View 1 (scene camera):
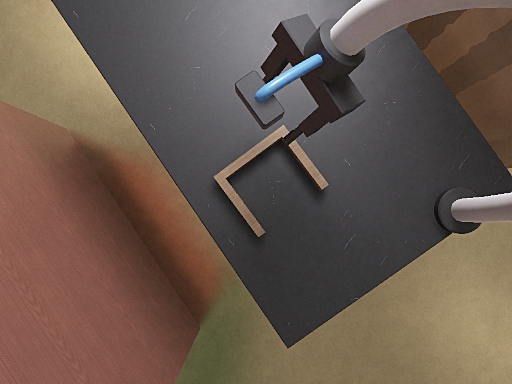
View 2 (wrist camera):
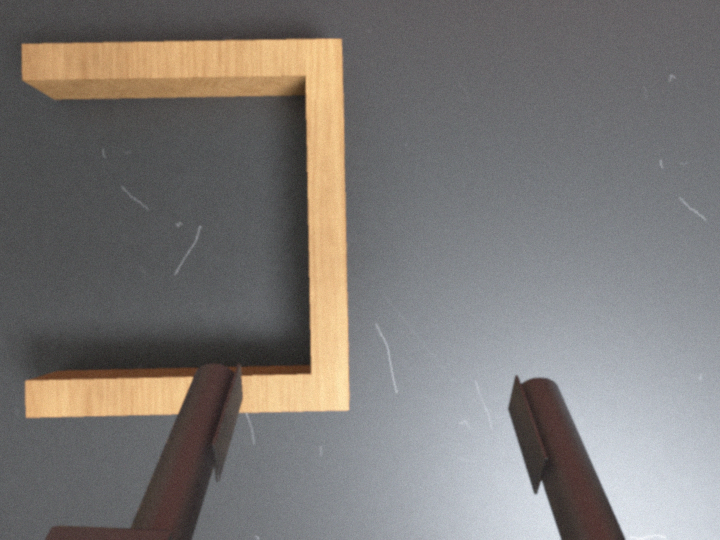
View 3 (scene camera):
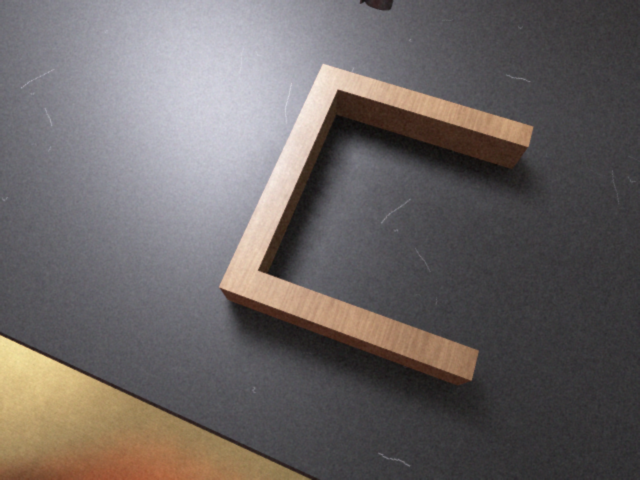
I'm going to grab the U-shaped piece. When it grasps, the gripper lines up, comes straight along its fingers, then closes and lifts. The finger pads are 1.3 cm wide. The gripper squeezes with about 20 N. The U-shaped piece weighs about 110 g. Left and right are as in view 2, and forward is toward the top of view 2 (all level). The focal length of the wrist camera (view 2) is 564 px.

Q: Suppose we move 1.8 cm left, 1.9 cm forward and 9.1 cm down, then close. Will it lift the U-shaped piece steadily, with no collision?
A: Yes.

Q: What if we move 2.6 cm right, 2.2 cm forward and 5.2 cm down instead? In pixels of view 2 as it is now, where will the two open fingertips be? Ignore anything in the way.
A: [335, 300] and [540, 309]

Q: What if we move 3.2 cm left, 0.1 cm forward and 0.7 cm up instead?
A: [124, 381] and [405, 393]

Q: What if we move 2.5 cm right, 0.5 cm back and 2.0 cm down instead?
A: [330, 384] and [571, 393]

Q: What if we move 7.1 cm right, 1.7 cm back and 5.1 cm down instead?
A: [452, 400] and [658, 409]

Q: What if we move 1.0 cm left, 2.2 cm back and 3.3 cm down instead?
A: [231, 427] and [457, 436]

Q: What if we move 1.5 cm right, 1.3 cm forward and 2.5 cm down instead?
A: [300, 330] and [533, 340]

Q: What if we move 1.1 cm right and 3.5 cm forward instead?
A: [278, 263] and [546, 275]
